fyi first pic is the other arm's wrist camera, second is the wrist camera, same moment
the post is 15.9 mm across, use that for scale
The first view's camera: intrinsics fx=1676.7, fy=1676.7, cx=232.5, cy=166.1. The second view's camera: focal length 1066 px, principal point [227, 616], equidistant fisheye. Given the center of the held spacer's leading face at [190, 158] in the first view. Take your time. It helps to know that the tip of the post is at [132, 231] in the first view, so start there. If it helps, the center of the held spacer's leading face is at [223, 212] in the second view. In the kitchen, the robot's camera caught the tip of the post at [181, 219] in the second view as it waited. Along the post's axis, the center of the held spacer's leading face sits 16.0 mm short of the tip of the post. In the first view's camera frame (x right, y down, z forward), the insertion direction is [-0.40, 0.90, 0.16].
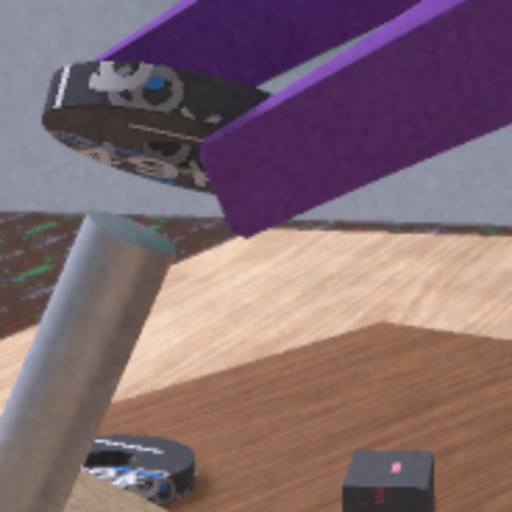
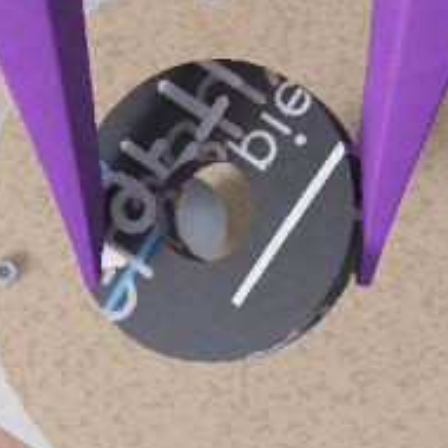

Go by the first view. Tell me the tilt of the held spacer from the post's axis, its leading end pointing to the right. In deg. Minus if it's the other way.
10
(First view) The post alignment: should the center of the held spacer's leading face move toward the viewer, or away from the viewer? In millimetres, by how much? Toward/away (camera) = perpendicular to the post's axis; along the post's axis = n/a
Away, 6.4 mm
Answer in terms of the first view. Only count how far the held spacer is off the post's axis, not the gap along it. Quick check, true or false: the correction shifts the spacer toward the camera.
False
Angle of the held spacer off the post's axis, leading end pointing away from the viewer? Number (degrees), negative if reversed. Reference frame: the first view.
-23
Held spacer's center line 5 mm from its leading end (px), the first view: [197, 128]
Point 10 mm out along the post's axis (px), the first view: [156, 176]
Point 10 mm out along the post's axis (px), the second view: [178, 216]
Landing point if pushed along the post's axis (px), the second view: [223, 218]
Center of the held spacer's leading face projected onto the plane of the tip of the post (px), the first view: [150, 249]
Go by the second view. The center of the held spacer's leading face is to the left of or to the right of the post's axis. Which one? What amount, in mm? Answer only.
Right, 7.4 mm
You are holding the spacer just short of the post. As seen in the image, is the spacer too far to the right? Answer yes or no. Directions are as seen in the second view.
Yes
